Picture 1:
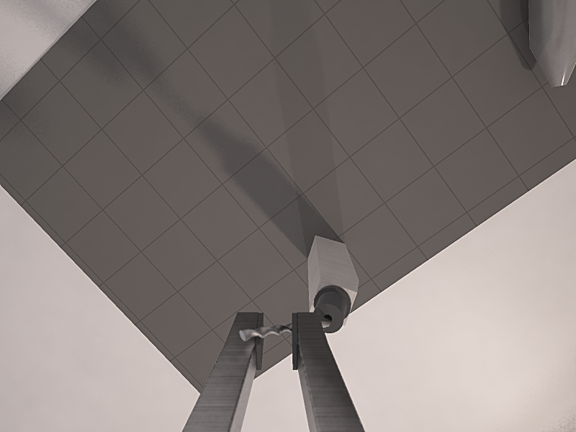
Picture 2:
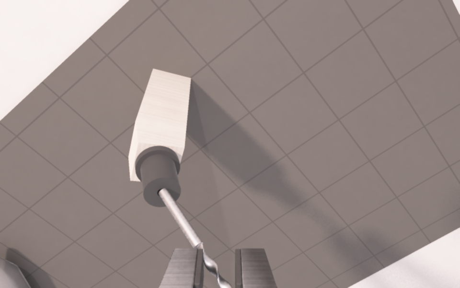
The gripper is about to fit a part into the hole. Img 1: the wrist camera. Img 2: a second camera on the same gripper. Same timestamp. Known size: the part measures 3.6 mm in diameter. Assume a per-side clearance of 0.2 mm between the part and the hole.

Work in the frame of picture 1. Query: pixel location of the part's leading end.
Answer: [327, 322]
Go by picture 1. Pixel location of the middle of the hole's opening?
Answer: [327, 318]
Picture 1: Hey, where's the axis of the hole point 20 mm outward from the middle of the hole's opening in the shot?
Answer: [320, 340]
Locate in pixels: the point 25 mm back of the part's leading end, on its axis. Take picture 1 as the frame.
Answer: [297, 327]
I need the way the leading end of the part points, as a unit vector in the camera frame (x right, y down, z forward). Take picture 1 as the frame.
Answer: [0.56, 0.16, 0.82]
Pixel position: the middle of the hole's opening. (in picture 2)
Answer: [162, 192]
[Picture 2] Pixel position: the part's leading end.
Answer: [162, 190]
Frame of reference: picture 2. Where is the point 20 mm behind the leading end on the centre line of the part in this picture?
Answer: [190, 233]
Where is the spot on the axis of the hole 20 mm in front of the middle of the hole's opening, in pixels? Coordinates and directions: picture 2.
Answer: [169, 230]
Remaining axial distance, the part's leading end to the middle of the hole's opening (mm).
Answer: 0.8 mm
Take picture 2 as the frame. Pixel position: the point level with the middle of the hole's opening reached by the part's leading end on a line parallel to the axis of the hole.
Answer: [162, 189]
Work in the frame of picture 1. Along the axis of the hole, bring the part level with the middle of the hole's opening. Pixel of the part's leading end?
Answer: [327, 321]
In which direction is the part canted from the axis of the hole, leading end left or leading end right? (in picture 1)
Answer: Right
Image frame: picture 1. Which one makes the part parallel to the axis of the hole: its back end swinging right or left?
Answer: Right
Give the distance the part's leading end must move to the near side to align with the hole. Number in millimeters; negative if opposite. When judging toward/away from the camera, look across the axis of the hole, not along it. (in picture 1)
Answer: 1.4
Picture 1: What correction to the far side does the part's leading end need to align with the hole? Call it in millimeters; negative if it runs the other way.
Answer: -1.4
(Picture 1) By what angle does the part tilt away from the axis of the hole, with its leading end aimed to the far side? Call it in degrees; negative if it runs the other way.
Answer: 12.6
